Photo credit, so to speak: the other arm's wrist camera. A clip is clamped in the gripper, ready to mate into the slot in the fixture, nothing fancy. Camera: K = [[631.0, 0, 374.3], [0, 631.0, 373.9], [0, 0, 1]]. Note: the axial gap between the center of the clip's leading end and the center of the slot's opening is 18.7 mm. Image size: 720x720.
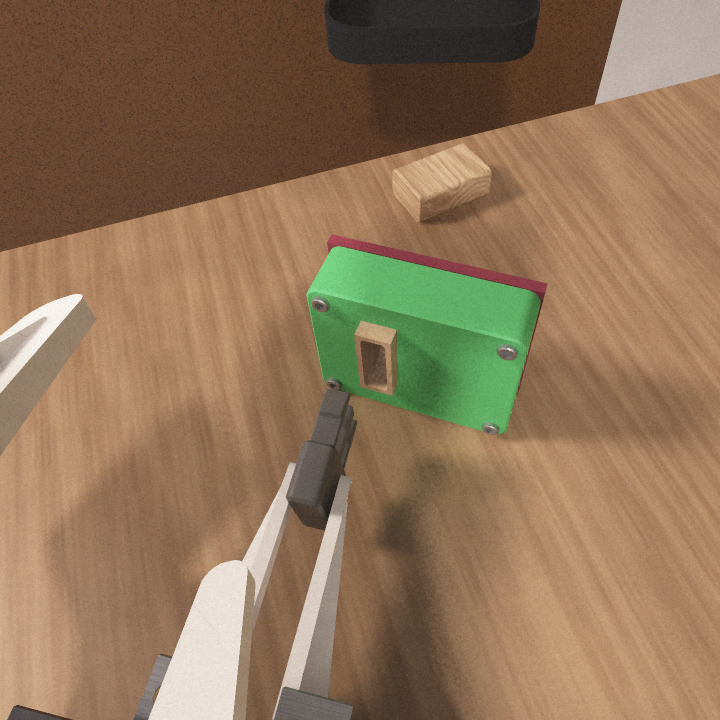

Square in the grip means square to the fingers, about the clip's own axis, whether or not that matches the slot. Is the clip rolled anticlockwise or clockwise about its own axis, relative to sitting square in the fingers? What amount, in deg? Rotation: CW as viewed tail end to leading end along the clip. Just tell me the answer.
anticlockwise, 10 deg
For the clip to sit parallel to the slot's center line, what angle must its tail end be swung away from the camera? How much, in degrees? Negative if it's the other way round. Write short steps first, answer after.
Leading end at (342, 406)
30 mm back along its center line: (316, 494)
If it were straight, that would be at (305, 488)
The difference has a component of 2.7 px further from the camera
At about 1.12 px/mm, that's 2.7 / 1.12 = 2.4 mm
Its tail end leans asin(2.4 / 30) = 5° that way, so its leading end points nearer to the camera
Final answer: -5
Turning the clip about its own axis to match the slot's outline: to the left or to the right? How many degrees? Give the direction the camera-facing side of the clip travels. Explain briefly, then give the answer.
Across its leading end, its midline runs from (331, 404) to (353, 408)
Matched to the slot, that would run from (331, 404) to (353, 408)
So it's rolled about 0°
Final answer: 0 deg
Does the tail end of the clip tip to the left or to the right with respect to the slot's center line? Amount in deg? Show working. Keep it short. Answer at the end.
Leading end at (342, 406)
30 mm back along its center line: (316, 494)
If it were straight, that would be at (305, 488)
The difference has a component of 12.7 px to the right
At about 3.34 px/mm, that's 12.7 / 3.34 = 3.8 mm
Its tail end leans asin(3.8 / 30) = 7° that way, so its leading end points to the left
Final answer: right, 7 deg
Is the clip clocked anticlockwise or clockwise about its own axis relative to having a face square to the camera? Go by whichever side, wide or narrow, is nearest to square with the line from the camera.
anticlockwise
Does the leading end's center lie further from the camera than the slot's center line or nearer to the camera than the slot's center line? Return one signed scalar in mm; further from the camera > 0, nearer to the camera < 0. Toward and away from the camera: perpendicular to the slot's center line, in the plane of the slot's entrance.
0.0
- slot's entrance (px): (374, 366)
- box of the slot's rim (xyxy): [359, 339, 387, 391]
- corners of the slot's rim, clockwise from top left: (359, 339), (385, 346), (387, 391), (364, 385)
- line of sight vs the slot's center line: 58 deg
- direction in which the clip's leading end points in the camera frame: [0.24, -0.86, 0.44]
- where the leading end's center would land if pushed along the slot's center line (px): (363, 361)
